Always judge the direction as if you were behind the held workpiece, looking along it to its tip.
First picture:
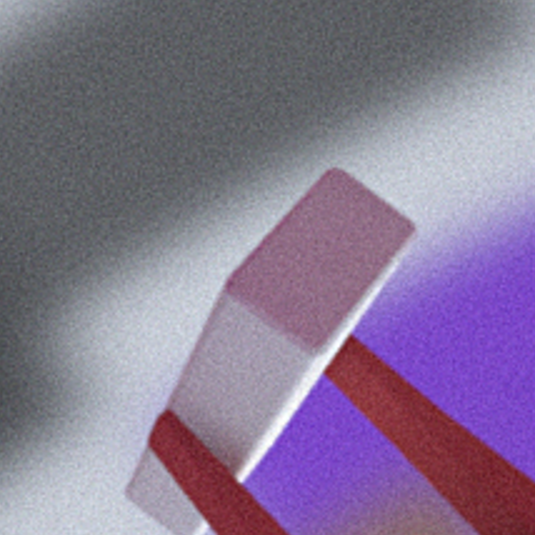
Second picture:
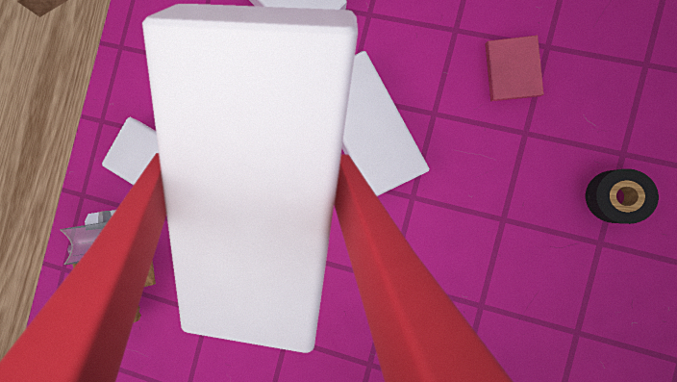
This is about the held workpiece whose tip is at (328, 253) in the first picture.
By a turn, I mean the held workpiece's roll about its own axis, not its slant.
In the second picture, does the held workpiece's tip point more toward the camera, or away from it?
away
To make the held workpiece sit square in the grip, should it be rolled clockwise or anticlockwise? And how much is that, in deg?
anticlockwise, 11 degrees
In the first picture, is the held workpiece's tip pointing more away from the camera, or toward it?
toward
